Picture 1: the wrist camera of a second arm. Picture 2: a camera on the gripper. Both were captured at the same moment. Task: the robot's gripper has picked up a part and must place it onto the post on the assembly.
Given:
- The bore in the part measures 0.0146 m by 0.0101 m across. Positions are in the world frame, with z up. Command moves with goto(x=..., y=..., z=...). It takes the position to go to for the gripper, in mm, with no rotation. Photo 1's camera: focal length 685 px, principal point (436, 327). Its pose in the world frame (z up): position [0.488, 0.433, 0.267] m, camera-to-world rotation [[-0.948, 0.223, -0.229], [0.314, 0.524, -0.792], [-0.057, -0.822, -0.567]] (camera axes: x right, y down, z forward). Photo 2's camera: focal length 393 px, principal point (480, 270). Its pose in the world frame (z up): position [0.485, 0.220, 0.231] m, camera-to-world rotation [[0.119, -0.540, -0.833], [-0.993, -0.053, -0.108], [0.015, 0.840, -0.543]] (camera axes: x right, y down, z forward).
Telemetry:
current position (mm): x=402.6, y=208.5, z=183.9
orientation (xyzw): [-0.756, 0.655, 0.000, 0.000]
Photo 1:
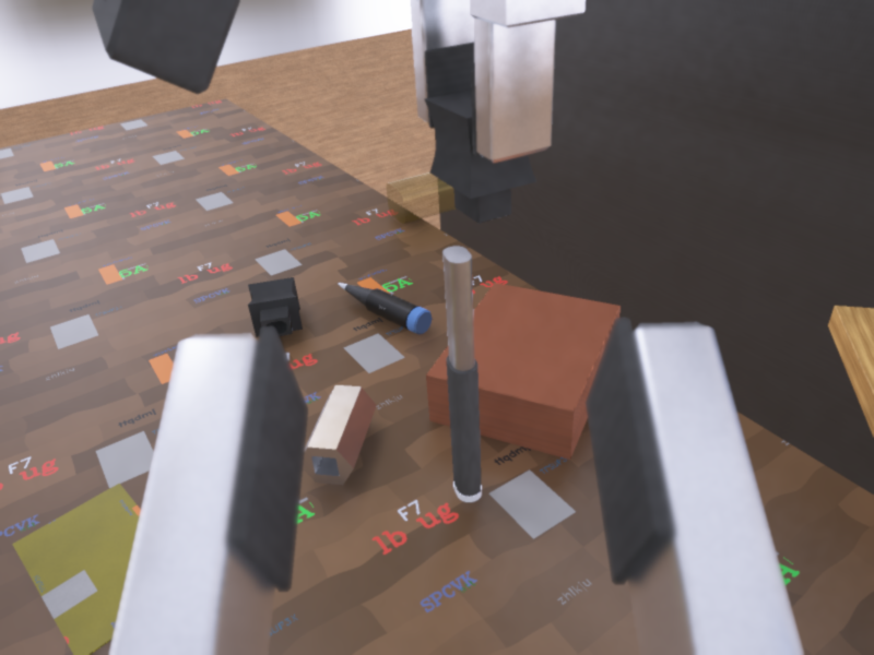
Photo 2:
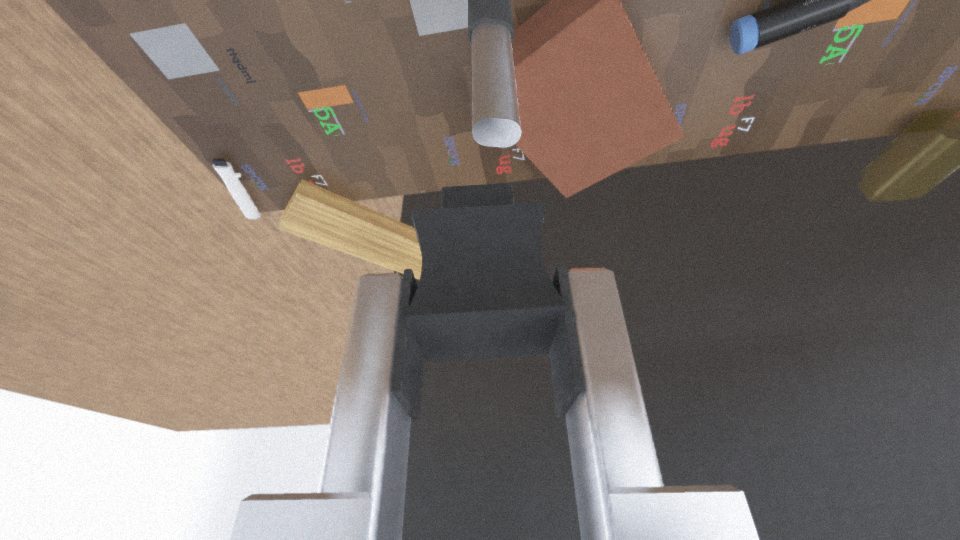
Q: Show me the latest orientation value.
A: [-0.756, 0.655, 0.000, 0.000]
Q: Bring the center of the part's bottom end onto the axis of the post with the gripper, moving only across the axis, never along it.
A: goto(x=411.9, y=203.6, z=183.9)
